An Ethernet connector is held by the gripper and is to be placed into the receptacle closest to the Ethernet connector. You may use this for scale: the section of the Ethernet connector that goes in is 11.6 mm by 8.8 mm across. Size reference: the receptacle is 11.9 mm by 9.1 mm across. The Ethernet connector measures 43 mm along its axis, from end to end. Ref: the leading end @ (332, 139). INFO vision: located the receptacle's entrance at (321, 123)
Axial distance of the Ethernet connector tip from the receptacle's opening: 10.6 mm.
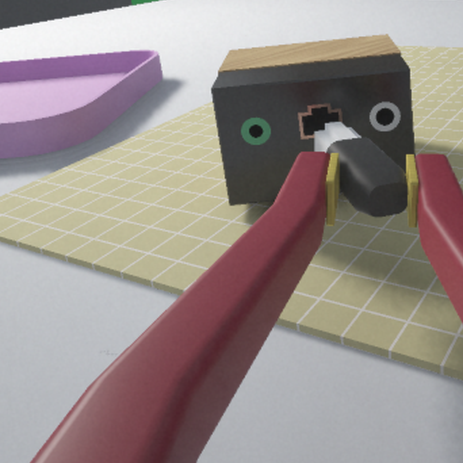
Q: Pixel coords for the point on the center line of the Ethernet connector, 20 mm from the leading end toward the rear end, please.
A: (355, 164)
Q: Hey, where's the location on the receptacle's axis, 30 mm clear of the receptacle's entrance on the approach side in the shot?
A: (324, 160)
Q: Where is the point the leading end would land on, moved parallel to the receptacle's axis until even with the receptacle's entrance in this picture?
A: (330, 127)
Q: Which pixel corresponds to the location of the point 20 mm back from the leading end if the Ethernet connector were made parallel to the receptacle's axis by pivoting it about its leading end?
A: (335, 164)
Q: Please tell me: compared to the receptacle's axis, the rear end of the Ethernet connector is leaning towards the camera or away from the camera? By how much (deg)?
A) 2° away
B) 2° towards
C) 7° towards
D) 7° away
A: A
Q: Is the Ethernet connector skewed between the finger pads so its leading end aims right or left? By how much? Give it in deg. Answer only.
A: 23° left
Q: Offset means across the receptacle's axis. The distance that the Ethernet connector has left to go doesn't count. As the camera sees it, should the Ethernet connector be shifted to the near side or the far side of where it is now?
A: the near side
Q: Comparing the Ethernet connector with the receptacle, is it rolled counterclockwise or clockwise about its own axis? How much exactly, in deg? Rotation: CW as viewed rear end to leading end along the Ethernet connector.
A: 5° clockwise
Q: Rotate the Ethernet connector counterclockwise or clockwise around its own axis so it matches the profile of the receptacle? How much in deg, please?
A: 5° counterclockwise
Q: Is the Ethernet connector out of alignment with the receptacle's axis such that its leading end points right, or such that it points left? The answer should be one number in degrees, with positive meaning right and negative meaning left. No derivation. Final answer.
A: -16
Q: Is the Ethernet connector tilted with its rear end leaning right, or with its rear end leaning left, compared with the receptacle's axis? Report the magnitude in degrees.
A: 16° right
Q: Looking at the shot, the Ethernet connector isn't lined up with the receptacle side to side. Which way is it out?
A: Right
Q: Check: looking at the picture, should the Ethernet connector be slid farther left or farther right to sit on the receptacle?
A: Farther left
